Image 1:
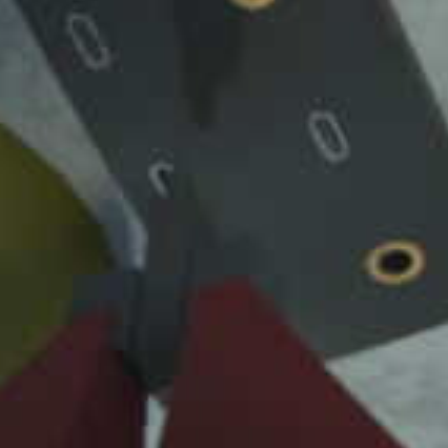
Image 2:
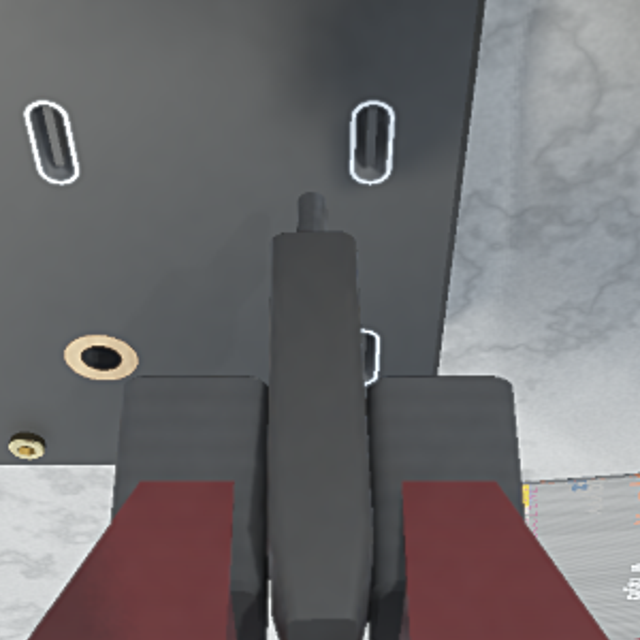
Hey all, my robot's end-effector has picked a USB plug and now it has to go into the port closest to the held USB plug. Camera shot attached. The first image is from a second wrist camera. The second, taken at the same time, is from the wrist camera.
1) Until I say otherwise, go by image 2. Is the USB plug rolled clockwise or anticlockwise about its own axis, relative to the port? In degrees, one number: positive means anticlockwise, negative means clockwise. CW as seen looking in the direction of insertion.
0
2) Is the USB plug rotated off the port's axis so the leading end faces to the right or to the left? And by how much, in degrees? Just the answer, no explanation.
1 deg left
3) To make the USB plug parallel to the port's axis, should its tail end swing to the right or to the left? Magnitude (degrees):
1 deg left
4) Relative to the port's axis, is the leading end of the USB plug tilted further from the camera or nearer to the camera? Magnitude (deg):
9 deg further
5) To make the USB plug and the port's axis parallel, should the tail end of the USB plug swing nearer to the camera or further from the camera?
further
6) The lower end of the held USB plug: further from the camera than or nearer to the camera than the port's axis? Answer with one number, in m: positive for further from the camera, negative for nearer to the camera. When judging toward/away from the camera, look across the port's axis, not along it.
0.0035
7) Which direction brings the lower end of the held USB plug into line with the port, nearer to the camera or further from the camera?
nearer
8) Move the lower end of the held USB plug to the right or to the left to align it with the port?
right
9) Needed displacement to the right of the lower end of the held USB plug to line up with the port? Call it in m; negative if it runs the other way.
0.0052
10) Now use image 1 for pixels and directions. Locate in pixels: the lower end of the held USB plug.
[186, 184]
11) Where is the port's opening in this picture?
[170, 186]
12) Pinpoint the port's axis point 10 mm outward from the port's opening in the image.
[164, 222]
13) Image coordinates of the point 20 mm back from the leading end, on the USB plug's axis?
[182, 276]
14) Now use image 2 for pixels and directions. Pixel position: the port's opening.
[371, 143]
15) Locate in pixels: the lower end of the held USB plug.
[311, 229]
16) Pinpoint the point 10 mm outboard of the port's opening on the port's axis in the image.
[374, 230]
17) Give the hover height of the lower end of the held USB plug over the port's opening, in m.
0.0065
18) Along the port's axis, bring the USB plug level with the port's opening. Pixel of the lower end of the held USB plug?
[312, 174]
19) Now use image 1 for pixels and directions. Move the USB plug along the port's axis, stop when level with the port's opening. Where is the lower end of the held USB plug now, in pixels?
[190, 161]
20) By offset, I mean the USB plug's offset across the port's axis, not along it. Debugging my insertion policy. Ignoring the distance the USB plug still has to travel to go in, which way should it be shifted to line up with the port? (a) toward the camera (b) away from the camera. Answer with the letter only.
b
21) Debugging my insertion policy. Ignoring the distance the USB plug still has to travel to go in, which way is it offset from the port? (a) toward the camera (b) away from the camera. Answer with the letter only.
a
